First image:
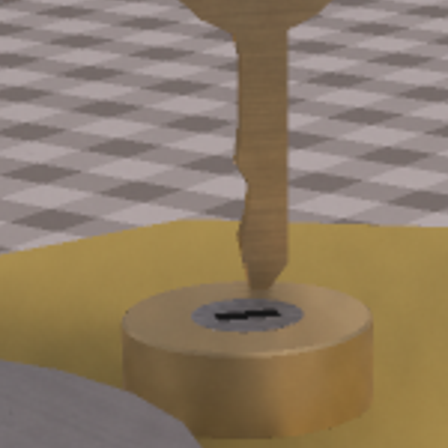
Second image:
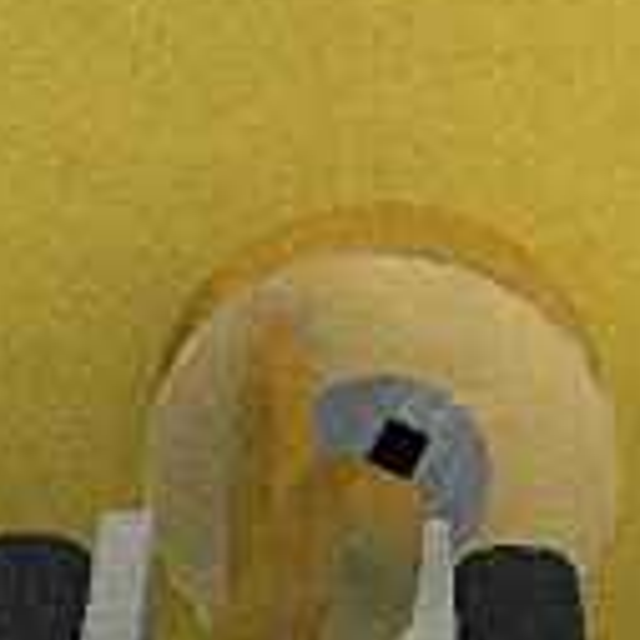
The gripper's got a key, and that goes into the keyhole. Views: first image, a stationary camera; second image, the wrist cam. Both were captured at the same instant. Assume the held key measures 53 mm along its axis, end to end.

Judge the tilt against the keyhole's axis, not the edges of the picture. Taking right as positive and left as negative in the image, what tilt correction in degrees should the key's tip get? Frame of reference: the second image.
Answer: 1.8°
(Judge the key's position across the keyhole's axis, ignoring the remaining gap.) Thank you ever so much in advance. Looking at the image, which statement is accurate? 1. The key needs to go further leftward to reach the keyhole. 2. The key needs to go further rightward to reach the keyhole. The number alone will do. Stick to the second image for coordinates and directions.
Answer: 2
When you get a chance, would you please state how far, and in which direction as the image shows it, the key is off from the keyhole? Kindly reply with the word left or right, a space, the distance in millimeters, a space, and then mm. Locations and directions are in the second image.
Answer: left 6.9 mm
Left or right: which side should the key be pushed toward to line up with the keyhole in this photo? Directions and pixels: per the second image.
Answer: right
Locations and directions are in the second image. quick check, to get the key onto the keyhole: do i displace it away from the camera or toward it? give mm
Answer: away from the camera, 6.9 mm
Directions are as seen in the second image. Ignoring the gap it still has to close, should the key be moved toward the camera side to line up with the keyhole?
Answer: No
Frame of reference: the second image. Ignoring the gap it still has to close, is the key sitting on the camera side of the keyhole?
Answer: Yes
